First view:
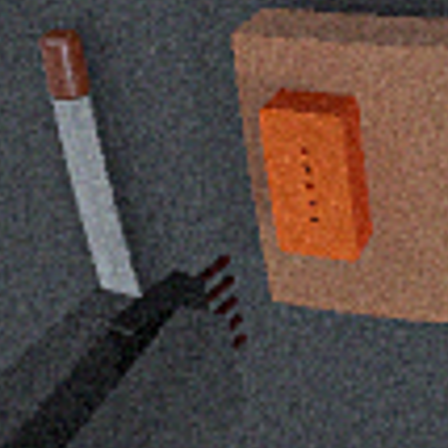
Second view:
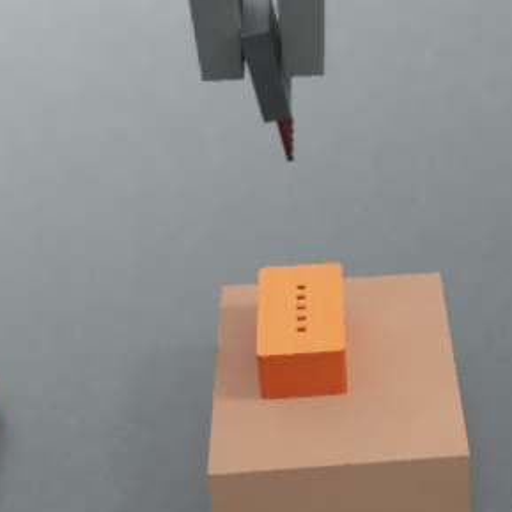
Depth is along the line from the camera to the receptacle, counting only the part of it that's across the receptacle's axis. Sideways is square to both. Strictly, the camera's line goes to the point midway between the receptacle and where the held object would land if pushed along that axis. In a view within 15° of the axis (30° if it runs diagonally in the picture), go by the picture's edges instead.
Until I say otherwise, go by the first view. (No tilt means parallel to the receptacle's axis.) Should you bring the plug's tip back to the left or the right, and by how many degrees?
The left, 8°
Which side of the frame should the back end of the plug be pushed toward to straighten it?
Right
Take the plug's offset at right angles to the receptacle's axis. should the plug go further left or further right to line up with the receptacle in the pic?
further left
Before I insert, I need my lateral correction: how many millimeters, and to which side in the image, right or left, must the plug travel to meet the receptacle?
1.0 mm, left
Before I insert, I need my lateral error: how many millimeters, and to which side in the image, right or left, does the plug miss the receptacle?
1.0 mm, right
